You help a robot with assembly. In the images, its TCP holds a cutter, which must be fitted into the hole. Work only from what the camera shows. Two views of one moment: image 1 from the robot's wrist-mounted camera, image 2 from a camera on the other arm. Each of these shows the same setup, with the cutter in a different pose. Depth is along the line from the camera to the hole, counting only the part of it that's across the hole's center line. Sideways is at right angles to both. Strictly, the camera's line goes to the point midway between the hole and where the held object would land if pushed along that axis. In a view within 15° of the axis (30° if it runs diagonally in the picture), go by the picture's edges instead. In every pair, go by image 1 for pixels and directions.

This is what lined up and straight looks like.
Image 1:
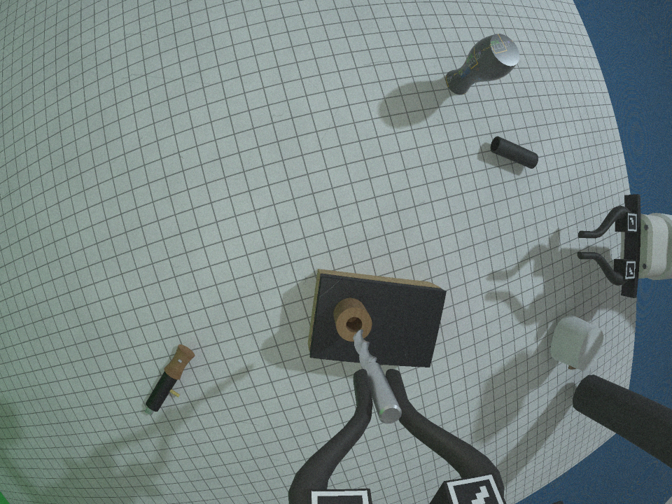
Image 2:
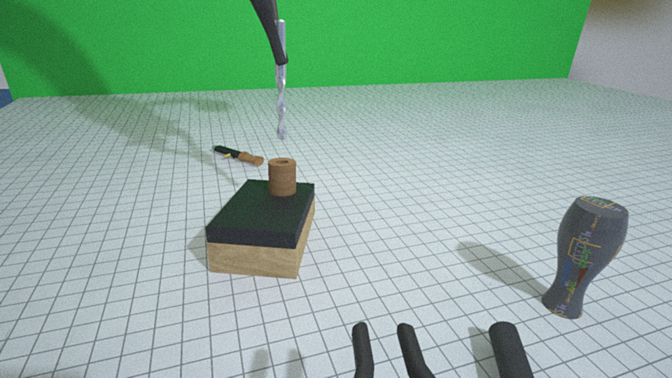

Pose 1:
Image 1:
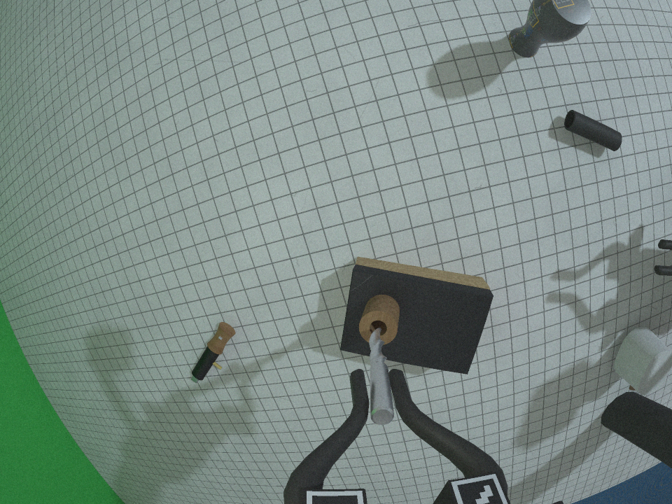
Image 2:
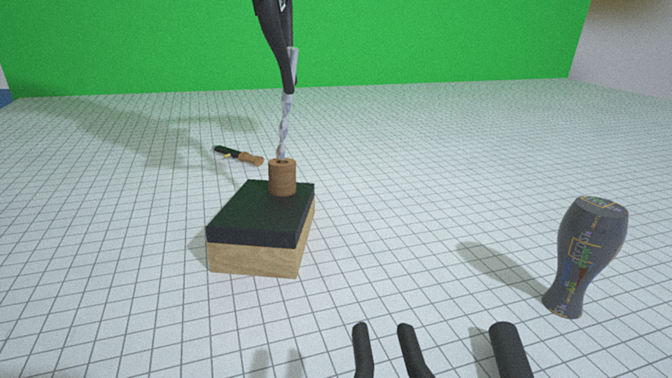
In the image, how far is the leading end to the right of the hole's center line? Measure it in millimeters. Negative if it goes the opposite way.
-0.5

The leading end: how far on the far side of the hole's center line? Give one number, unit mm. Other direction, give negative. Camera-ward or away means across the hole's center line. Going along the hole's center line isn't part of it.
1.8

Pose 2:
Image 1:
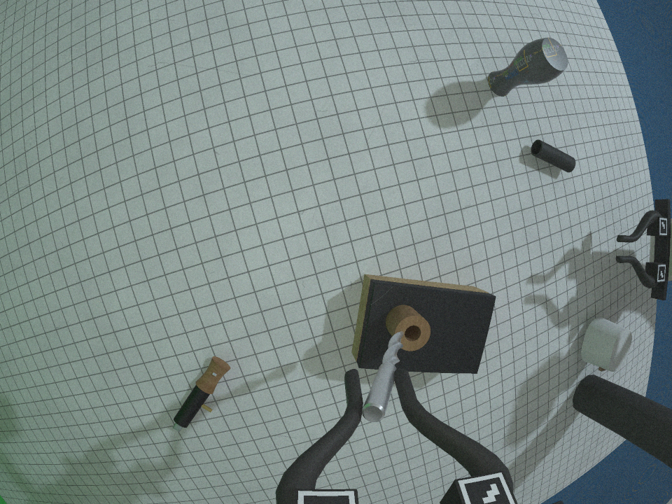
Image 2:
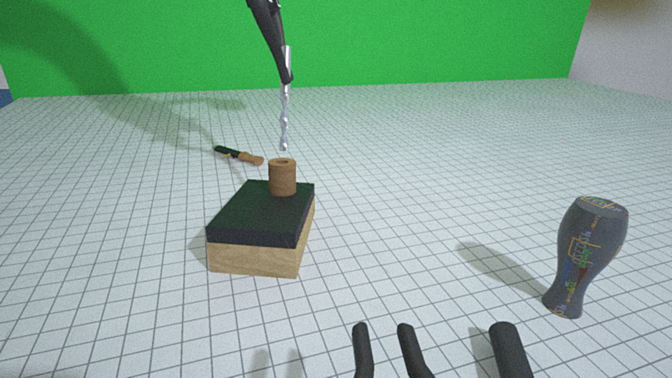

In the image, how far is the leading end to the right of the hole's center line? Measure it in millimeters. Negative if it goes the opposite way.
-10.3

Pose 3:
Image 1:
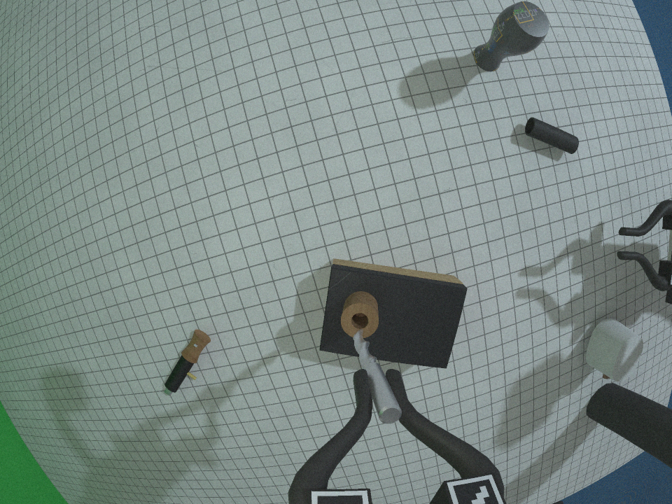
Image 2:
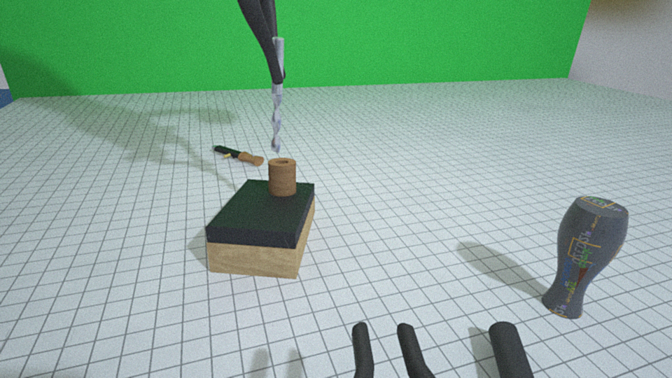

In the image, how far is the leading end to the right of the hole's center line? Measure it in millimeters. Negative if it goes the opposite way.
-0.2

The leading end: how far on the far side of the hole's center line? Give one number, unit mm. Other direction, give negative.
5.1

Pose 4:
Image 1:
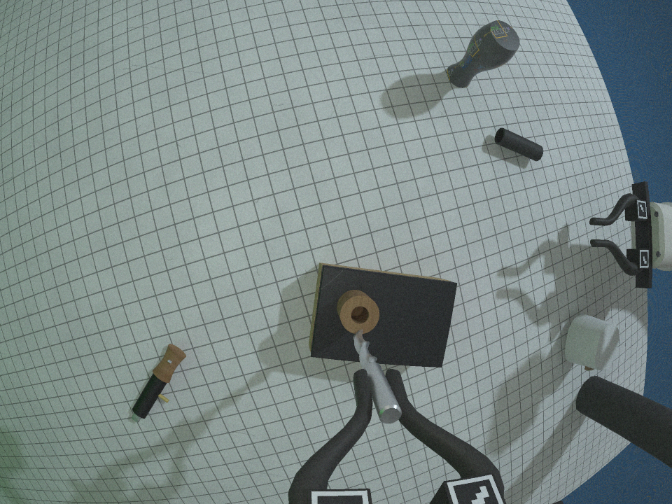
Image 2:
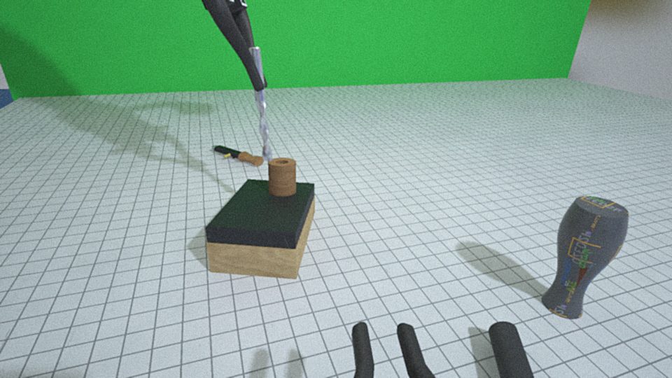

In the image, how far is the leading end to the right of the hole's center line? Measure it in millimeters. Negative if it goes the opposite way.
-6.6

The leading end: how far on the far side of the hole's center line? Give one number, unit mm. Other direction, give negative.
9.2
